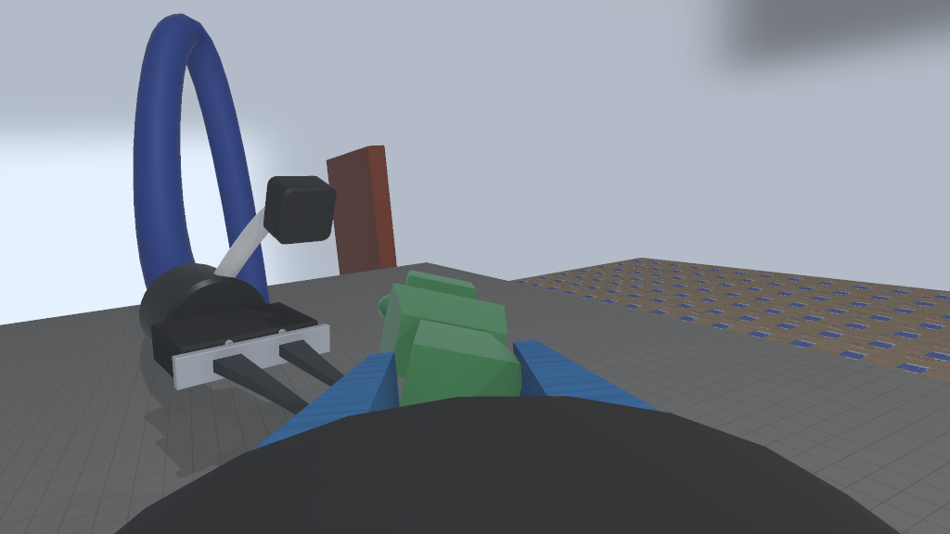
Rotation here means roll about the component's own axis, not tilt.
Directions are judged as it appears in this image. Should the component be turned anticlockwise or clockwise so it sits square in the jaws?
anticlockwise

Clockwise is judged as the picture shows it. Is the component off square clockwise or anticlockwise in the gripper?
clockwise
